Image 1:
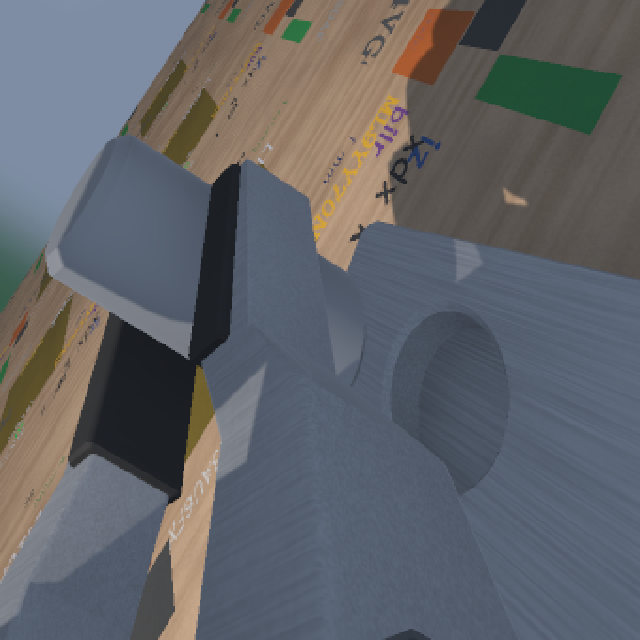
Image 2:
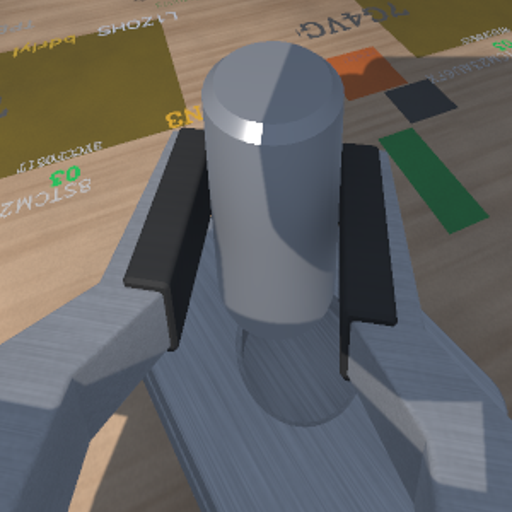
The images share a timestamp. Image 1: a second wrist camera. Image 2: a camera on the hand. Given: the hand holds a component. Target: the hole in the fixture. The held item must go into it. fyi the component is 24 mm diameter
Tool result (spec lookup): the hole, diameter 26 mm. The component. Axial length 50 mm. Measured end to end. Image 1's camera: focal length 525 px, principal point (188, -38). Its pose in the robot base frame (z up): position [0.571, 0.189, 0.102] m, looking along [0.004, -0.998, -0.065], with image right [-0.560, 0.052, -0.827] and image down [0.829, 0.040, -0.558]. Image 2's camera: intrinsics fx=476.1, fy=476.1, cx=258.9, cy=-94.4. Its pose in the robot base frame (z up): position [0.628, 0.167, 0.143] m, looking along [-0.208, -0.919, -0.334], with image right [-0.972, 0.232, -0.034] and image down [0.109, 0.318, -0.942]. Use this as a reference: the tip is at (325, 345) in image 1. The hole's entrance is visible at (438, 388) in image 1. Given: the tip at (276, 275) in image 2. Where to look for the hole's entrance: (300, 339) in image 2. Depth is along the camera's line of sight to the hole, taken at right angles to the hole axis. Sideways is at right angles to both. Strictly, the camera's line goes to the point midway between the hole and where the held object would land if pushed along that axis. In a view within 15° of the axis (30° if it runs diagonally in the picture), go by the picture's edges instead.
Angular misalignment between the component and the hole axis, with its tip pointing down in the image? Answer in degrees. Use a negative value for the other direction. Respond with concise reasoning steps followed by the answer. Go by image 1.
Tip at (325, 345)
50 mm back along its center line: (82, 194)
If it were straight, that would be at (83, 191)
The difference has a component of 2.2 px down in the image
At about 6.69 px/mm, that's 2.2 / 6.69 = 0.3 mm
Its tail end leans asin(0.3 / 50) = 0° that way
Answer: 0
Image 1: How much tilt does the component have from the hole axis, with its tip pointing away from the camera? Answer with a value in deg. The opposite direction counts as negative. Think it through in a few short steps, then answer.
If it were straight, the component would be seen about 57° from end-on
It's seen about 56° from end-on
Its tail end leans 57 - 56 = 1° closer to the camera, so its tip points farther from the camera
Answer: +1
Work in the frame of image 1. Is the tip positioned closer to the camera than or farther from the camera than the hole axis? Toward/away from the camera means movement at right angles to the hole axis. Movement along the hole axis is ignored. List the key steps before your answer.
Image 1: tip at (325, 345), hole at (438, 388)
Image 2: tip at (276, 275), hole at (300, 339)
Let g be the gap along the axis, d the offset away from image 1's camera, and s the offset downward in image 1
s ≈ 3.7 mm
In image 1 it looks 17.2 mm out along the axis: 0.75 g + 0.66 d - 0.01 s = 17.2
In image 2 it looks -4.7 mm across the axis (right is positive): -0.67 d - 0.74 s = -4.7
Solving: g = 20.4 mm, d = 2.9 mm
Answer: farther
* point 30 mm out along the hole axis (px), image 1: (297, 299)
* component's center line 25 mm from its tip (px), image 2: (274, 187)
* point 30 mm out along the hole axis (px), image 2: (299, 242)
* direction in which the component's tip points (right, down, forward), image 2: [0.03, 0.93, 0.35]
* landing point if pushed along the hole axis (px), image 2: (278, 339)
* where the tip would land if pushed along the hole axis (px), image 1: (420, 404)
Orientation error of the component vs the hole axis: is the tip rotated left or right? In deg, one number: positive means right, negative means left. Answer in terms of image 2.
-1
